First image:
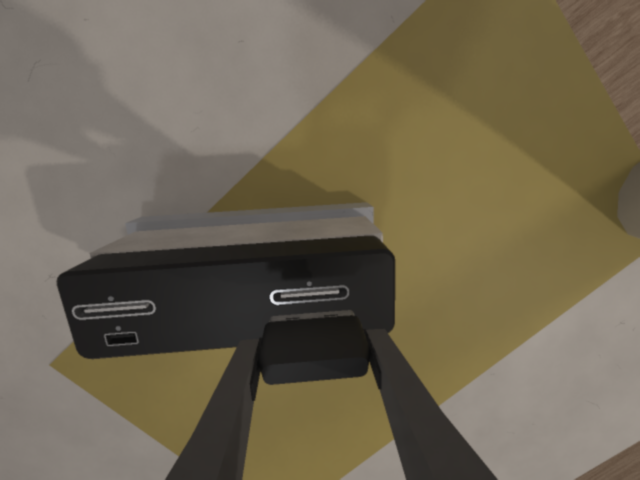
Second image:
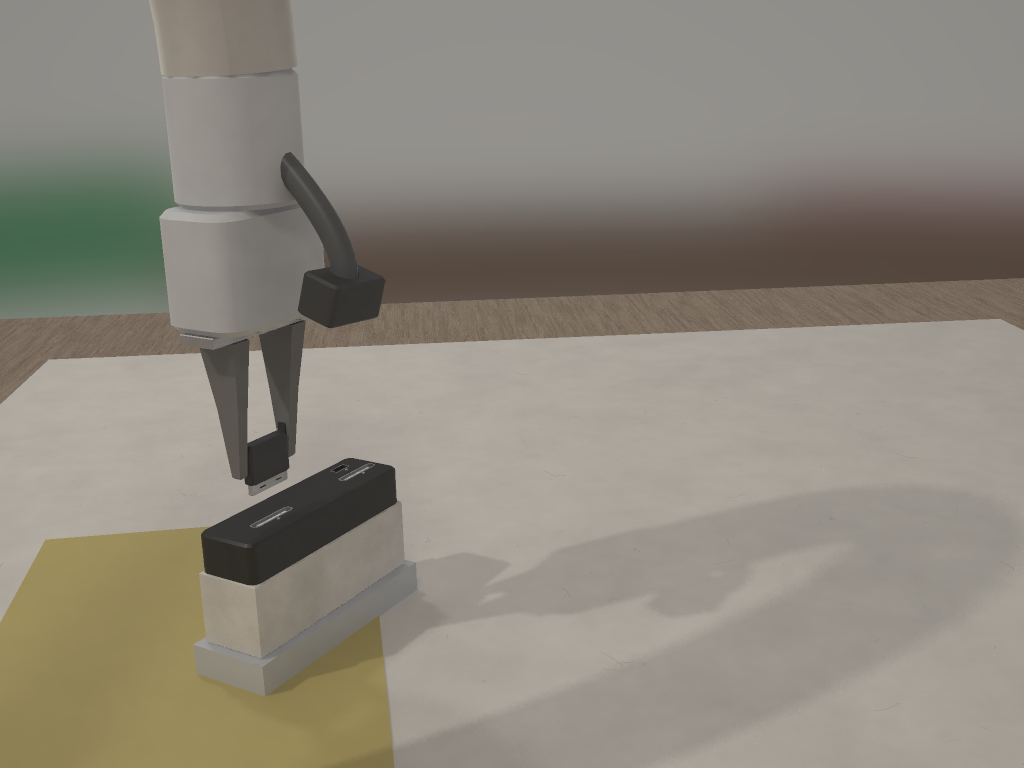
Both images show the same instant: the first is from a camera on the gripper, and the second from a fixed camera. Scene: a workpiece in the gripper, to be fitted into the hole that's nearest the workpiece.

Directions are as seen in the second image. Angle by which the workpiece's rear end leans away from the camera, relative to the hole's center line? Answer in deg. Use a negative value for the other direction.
0
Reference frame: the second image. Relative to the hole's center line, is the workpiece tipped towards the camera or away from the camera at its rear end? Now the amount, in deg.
0°
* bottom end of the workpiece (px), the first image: (311, 317)
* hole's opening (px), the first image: (310, 294)
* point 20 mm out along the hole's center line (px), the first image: (311, 318)
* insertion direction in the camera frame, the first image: [-0.06, -0.26, 0.96]
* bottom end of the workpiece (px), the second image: (268, 486)
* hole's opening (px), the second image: (271, 517)
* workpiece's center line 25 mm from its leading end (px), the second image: (264, 445)
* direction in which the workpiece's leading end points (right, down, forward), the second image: [0.02, 0.96, 0.29]
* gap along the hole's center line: 1.88 cm
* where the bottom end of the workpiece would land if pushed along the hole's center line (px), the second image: (271, 517)
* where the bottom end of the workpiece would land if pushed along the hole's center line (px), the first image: (310, 295)
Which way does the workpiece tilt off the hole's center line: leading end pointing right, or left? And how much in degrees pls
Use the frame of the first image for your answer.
0°
